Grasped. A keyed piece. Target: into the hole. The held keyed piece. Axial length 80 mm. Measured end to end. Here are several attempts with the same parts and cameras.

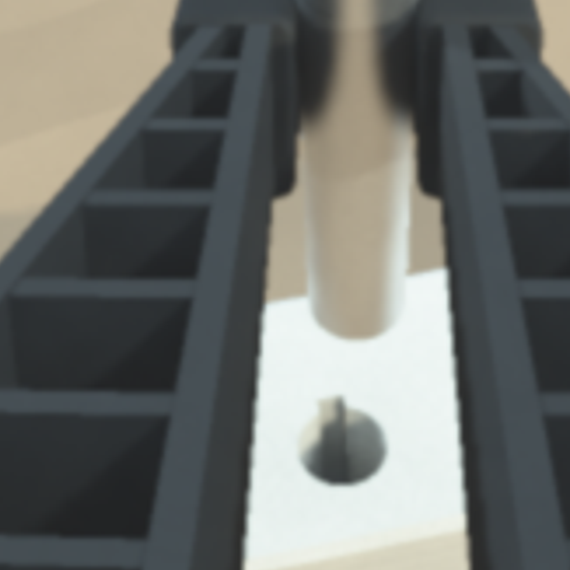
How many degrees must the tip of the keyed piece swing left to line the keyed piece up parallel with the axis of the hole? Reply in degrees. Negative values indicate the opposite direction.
0
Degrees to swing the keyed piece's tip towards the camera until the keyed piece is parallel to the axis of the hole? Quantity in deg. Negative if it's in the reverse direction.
0
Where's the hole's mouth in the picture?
(342, 446)
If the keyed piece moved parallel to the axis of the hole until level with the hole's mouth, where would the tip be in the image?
(356, 445)
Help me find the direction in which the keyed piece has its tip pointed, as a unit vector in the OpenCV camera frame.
[0.00, 0.65, 0.76]

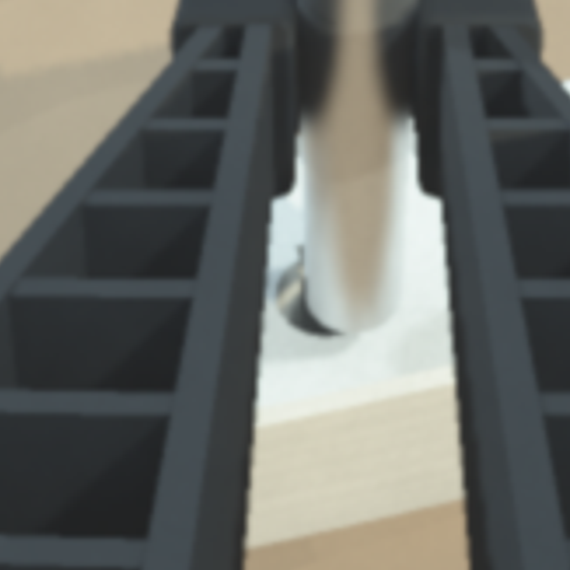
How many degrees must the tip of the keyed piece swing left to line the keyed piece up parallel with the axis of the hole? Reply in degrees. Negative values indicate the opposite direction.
0
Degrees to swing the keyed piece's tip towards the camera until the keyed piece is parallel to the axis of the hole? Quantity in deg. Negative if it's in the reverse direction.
2
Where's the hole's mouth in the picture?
(325, 294)
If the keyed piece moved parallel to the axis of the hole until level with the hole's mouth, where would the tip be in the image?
(353, 316)
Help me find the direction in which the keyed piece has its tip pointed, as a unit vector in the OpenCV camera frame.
[-0.01, 0.63, 0.78]

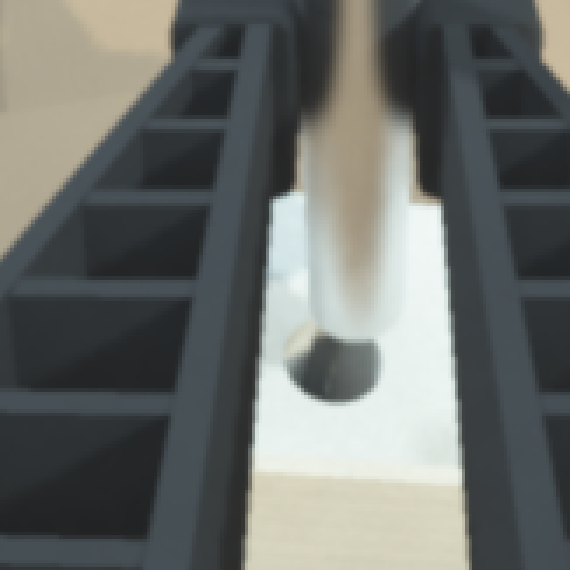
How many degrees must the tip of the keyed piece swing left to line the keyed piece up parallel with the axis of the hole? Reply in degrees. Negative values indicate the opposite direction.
9
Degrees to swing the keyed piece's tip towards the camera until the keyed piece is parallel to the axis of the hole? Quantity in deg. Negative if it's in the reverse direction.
2
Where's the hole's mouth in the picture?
(333, 360)
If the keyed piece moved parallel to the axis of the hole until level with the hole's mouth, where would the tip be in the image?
(344, 343)
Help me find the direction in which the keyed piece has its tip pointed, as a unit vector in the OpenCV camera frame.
[0.00, 0.65, 0.76]

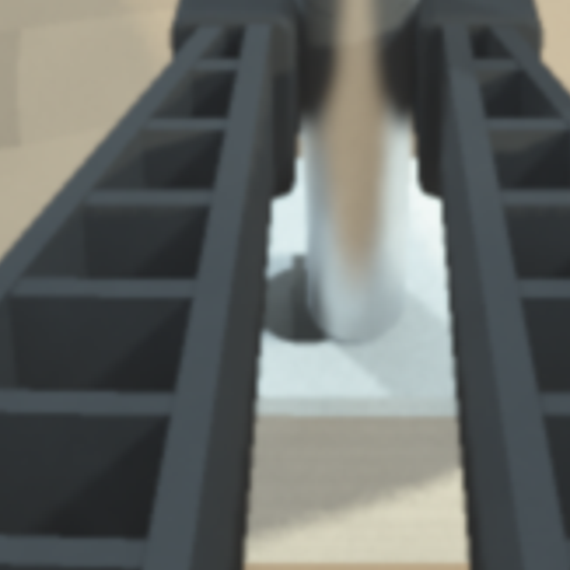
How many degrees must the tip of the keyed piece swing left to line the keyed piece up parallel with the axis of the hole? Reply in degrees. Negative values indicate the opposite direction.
0
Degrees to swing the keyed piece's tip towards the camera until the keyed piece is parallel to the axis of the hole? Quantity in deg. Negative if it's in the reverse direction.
7
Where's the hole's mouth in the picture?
(306, 304)
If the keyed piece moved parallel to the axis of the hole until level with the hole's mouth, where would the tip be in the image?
(356, 307)
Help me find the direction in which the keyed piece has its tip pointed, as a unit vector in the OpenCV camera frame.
[0.00, 0.65, 0.76]

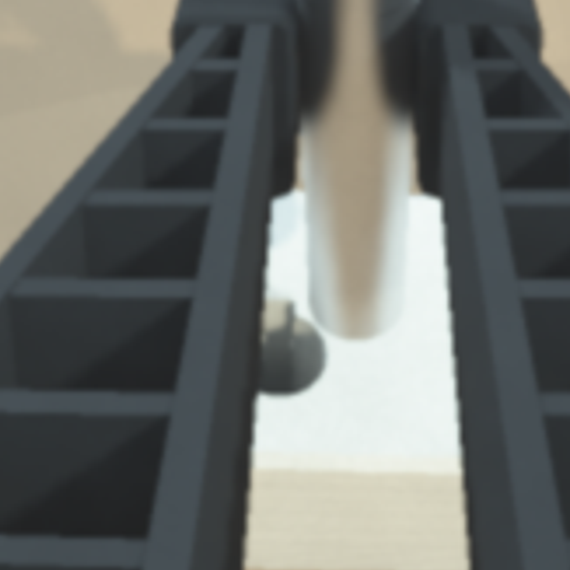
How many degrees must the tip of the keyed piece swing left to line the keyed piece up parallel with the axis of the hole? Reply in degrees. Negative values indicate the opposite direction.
4
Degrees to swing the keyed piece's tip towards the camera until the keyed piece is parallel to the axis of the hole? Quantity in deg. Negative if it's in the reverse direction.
-2
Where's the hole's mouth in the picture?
(278, 354)
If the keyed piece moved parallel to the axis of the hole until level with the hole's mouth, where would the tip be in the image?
(349, 359)
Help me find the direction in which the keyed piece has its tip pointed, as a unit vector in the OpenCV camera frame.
[0.00, 0.65, 0.76]

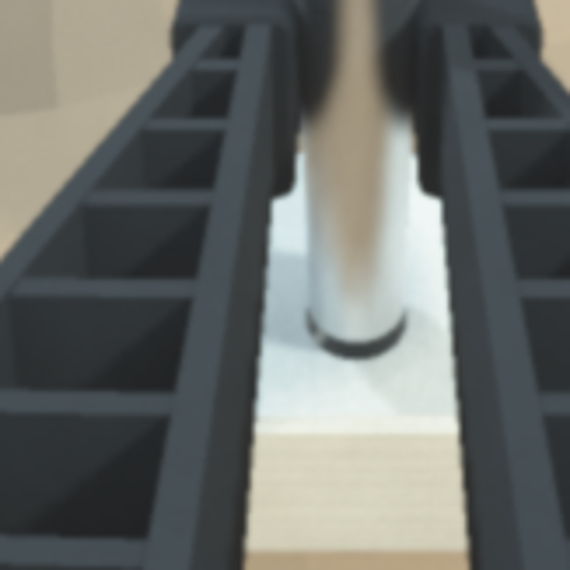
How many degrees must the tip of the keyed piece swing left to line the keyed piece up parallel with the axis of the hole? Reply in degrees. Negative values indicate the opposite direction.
0
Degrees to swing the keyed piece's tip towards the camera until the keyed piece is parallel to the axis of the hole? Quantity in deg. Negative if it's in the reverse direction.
0
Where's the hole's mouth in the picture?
(356, 317)
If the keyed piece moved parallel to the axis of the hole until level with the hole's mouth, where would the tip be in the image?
(356, 317)
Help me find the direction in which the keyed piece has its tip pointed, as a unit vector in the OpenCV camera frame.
[0.00, 0.65, 0.76]

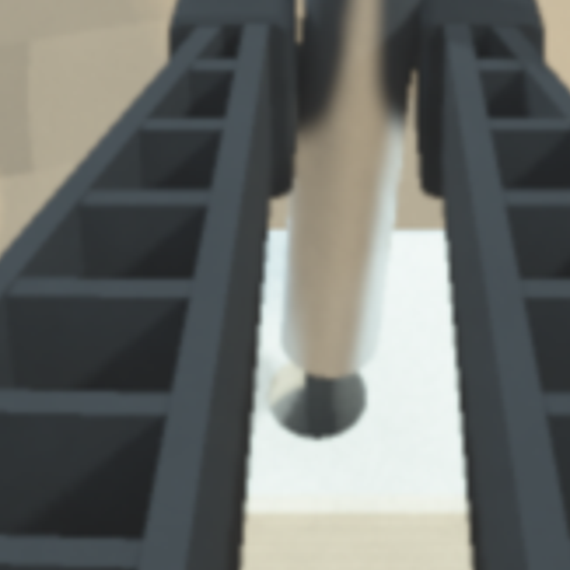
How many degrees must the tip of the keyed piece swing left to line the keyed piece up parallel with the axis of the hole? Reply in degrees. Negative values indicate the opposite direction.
-5
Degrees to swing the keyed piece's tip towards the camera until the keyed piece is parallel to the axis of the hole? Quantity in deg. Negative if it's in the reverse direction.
-9
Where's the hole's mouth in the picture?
(317, 396)
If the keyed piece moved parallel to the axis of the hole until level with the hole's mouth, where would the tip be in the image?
(330, 402)
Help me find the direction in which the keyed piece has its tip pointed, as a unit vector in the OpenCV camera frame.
[-0.07, 0.76, 0.65]

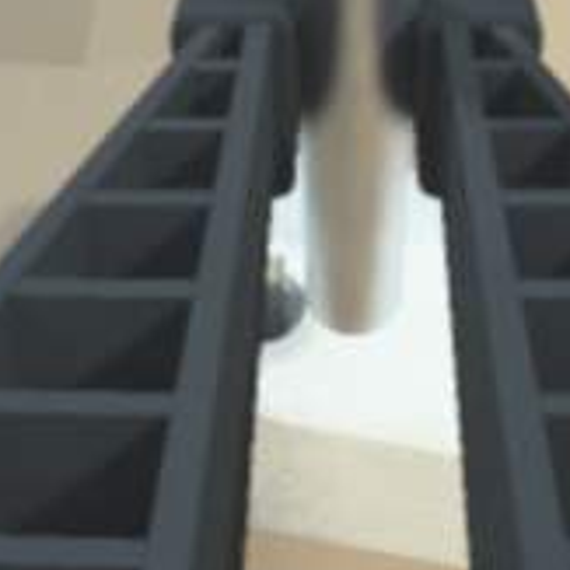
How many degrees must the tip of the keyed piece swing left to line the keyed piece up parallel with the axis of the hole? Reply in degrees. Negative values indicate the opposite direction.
0
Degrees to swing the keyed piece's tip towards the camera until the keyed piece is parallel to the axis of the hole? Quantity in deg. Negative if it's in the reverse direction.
1
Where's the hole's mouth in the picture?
(257, 303)
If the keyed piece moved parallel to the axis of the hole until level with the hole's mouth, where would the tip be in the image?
(353, 354)
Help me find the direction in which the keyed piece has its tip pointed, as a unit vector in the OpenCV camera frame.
[-0.01, 0.63, 0.77]
